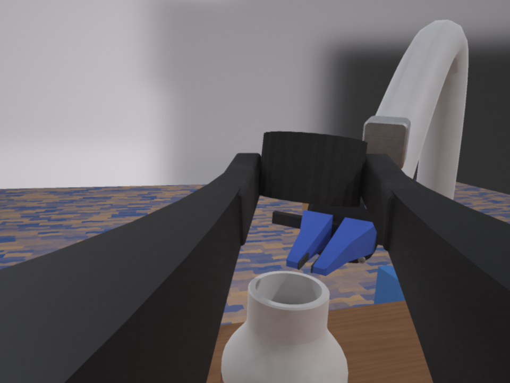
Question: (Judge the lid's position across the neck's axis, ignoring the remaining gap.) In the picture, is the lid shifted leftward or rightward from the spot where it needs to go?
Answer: It's shifted rightward.

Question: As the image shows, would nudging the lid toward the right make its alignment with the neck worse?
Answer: Yes

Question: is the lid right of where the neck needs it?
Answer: yes

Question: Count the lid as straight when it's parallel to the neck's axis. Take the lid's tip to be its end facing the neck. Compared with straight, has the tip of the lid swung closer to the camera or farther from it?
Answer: closer

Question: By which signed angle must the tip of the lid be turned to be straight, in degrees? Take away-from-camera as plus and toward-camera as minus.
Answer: +9°

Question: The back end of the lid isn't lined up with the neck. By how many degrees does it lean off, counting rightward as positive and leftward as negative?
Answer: +3°

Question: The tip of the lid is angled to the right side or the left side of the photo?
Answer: It is angled to the left side.

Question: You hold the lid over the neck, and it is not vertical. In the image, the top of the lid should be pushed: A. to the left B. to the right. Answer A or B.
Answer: A
